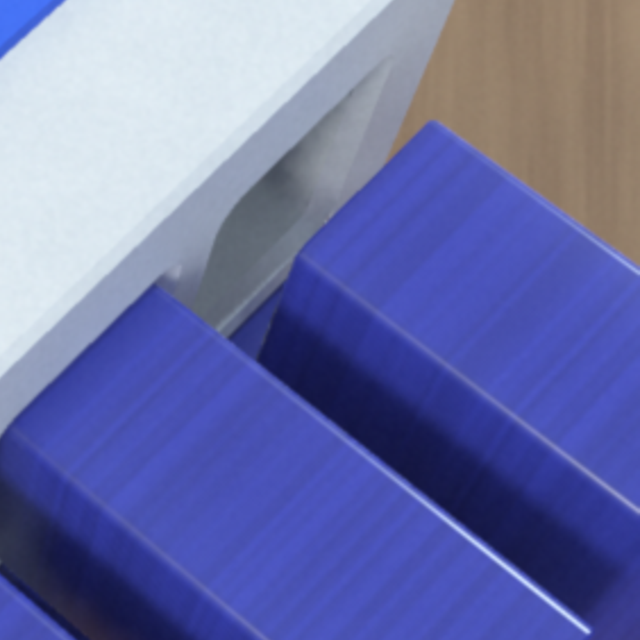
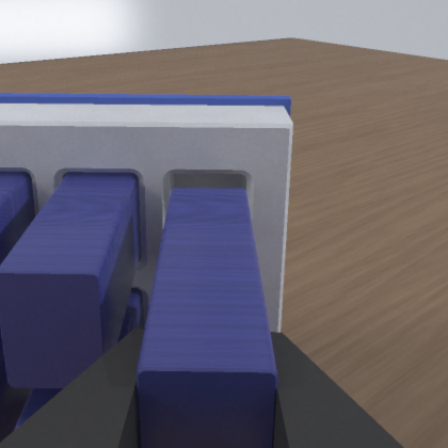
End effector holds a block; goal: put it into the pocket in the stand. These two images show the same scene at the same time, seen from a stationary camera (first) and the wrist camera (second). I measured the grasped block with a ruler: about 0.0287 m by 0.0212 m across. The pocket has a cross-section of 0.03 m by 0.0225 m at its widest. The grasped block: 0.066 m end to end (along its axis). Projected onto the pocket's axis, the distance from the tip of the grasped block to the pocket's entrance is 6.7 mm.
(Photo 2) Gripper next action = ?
It's lined up and straight, so slide it straight in.
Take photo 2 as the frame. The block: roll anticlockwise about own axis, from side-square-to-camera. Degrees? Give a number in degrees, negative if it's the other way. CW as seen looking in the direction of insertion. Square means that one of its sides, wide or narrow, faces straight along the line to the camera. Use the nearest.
0
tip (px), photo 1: (334, 257)
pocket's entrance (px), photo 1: (279, 219)
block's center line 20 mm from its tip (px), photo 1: (499, 382)
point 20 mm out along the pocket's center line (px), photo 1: (441, 342)
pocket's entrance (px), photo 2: (207, 223)
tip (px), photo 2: (208, 234)
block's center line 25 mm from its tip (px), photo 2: (207, 286)
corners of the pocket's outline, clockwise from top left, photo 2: (168, 175), (247, 176), (244, 268), (170, 266)
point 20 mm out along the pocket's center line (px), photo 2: (206, 260)
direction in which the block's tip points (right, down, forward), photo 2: [0.02, -0.29, 0.96]
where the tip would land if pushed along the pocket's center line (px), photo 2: (208, 223)
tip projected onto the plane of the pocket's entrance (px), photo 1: (281, 217)
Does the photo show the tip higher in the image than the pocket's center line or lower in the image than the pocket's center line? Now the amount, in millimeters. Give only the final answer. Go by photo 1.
0 mm
